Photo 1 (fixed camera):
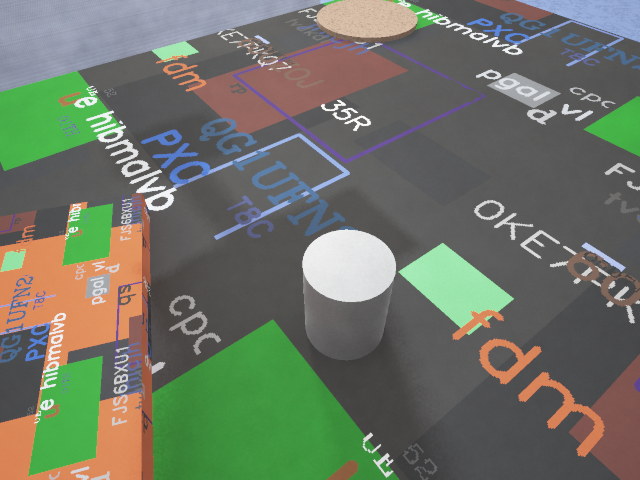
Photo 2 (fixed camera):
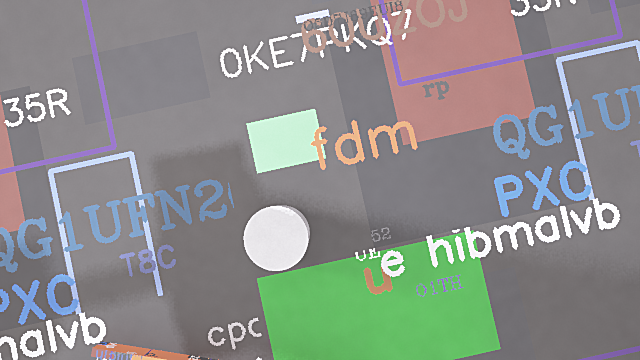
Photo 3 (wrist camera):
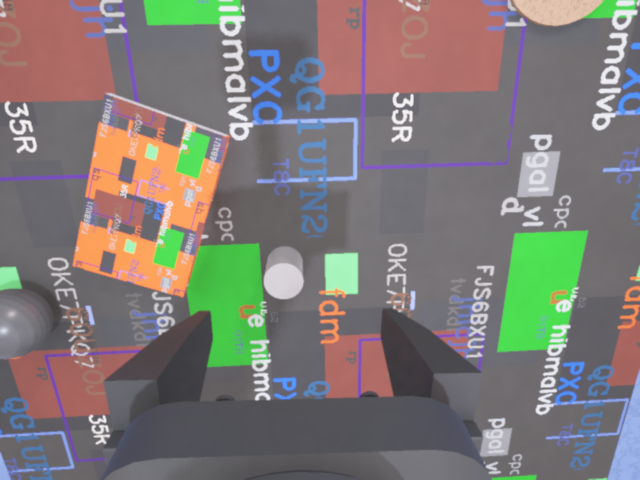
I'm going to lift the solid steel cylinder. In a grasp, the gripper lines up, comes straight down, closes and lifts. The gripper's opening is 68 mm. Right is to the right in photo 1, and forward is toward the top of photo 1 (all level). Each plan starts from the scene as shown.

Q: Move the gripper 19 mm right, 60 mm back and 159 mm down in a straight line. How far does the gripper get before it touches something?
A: All the way

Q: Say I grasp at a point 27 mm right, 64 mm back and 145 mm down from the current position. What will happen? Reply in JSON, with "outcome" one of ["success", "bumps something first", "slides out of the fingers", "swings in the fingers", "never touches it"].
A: {"outcome": "never touches it"}

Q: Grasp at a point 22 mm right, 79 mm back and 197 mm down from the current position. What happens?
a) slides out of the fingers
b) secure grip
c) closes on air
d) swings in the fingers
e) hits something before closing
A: e
